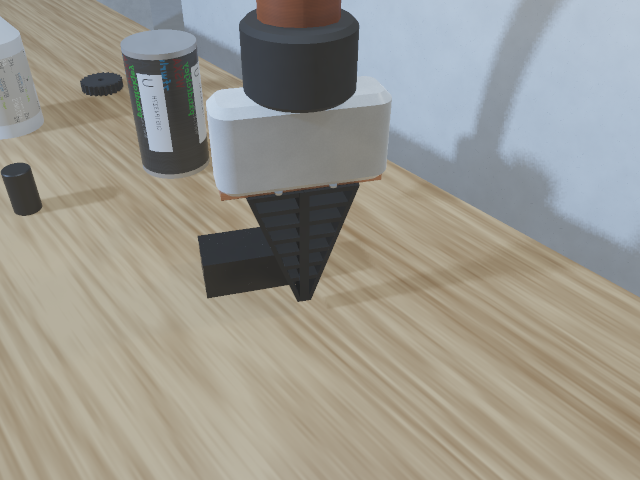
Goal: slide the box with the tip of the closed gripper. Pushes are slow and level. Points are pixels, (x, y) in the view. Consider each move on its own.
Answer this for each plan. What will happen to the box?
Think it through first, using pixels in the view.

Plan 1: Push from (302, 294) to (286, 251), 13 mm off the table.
Center of mass: (252, 259)
Looking along the push, its line passes 28 mm right of the center of mass.
Pushing on the right turns it counterclockwise.
Answer: It slides, and turns counterclockwise by about 35° (seen from above).

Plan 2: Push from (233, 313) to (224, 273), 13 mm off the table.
Center of mass: (252, 259)
Looking along the push, its line passes 22 mm left of the center of mass.
Pushing on the left turns it clockwise.
Answer: It slides, and turns clockwise by about 20° (seen from above).

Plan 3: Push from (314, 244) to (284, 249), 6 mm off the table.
Center of mass: (252, 259)
Looking along the push, its line passes 17 mm right of the center of mass.
Pushing on the right turns it counterclockwise.
Answer: It slides, and turns counterclockwise by about 10° (seen from above).

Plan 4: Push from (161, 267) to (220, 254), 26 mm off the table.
Center of mass: (252, 259)
The line of the push goes through the center of mass.
That leaves almost no lever to turn it.
Answer: It slides along with almost no turn.

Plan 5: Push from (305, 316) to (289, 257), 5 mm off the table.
Center of mass: (252, 259)
Looking along the push, its line passes 30 mm right of the center of mass.
Pushing on the right turns it counterclockwise.
Answer: It slides, and turns counterclockwise by about 40° (seen from above).
